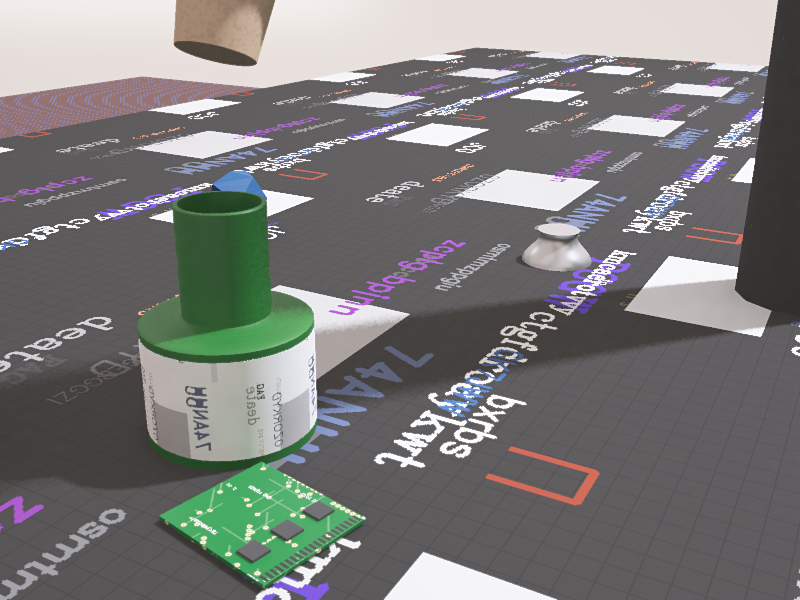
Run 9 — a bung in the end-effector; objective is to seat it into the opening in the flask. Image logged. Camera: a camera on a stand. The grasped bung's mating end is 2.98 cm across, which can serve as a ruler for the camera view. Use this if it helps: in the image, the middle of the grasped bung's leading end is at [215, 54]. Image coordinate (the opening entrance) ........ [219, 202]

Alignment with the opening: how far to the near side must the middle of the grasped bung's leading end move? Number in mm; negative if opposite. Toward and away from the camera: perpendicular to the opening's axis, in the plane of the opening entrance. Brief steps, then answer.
Lower end at [215, 54], opening at [219, 202]
Gap along the axis ≈ 54.6 mm
Pushed straight in, it lands at [226, 226]
Its miss has a component of 24.2 px to the near side
Scale that way ≈ 0.79 px/mm
Offset = 24.2 / 0.79 = 30.6 mm
Final answer: -30.6
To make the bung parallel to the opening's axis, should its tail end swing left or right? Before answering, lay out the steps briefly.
Lower end at [215, 54]
10 mm back along its center line: [221, 21]
If it were straight, that would be at [213, 19]
The difference has a component of 7.8 px right
At about 3.37 px/mm, that's 7.8 / 3.37 = 2.3 mm
Its tail end leans asin(2.3 / 10) = 13° that way, so its lower end points left
Final answer: Left
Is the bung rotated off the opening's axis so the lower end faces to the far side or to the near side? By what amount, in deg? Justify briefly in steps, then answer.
If it were straight, the bung would be seen about 84° from end-on
It's seen about 101° from end-on
Its tail end leans 101 - 84 = 17° to the far side, so its lower end points to the near side
Final answer: Near side, 17°
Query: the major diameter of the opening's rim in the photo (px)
85 px
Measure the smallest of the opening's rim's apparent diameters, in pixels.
22 px
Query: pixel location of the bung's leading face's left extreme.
[173, 44]
